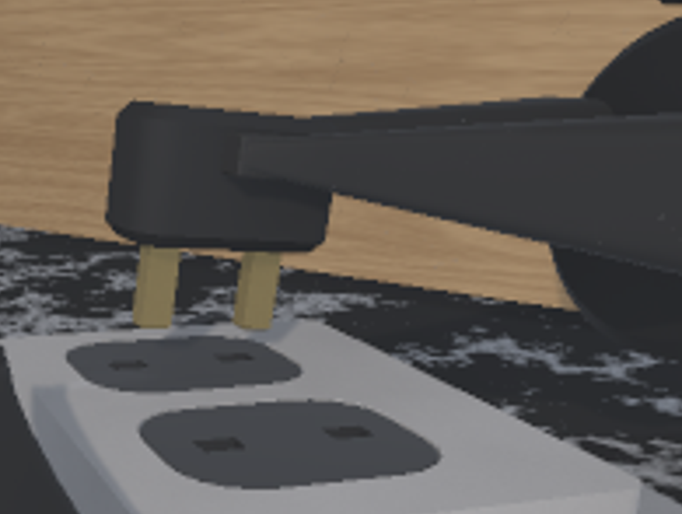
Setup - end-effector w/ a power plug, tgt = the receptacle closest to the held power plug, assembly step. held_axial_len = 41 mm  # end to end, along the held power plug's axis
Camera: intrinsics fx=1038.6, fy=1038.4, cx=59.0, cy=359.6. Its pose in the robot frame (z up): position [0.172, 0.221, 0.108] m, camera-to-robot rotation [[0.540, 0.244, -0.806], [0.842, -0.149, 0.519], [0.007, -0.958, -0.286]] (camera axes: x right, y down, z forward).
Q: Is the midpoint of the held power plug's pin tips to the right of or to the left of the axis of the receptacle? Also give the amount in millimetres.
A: 3.6 mm right
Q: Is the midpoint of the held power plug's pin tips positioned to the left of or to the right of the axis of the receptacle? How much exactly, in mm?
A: 3.6 mm right
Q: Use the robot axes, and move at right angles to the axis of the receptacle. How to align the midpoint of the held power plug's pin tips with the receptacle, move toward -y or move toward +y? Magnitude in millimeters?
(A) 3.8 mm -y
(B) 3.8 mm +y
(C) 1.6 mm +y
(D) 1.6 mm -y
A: A
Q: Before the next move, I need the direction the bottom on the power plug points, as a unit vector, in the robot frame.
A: [-0.03, -0.09, -1.00]
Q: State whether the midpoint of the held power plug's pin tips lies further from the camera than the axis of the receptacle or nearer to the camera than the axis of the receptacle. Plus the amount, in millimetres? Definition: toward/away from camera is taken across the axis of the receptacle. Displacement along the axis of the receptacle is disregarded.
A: Hard to tell from this view: probably between 1.0 mm nearer and 10.0 mm further. A closer look or another angle would help.
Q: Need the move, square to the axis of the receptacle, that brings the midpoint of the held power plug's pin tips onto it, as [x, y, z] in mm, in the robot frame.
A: [-1.1, -3.8, 0.0]
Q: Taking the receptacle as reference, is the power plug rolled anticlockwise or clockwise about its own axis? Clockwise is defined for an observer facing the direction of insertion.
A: Anticlockwise
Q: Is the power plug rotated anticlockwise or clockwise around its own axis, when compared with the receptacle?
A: Anticlockwise
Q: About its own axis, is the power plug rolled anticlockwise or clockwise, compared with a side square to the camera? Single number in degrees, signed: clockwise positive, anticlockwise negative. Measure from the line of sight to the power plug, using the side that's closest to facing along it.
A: -30
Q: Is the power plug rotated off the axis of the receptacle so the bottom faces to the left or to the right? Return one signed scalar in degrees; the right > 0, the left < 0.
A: -5
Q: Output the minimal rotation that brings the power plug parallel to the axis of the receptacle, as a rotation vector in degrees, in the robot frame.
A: [5, -1, 0]
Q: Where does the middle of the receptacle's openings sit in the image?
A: [181, 361]
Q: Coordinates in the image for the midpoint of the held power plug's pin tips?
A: [202, 327]
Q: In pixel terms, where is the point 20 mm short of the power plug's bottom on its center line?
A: [216, 224]
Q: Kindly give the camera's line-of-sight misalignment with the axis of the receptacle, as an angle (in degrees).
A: 74
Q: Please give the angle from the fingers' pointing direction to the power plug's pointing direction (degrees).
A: 90
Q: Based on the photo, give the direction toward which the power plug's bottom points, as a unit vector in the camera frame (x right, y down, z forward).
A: [-0.10, 0.96, 0.26]
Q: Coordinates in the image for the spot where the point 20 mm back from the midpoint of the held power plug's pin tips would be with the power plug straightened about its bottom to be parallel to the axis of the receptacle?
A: [206, 224]
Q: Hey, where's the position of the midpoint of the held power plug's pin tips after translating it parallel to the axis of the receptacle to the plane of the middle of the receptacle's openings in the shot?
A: [200, 359]
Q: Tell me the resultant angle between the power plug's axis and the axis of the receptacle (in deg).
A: 6
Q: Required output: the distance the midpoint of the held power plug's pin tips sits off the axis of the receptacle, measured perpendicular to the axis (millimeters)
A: 3.9
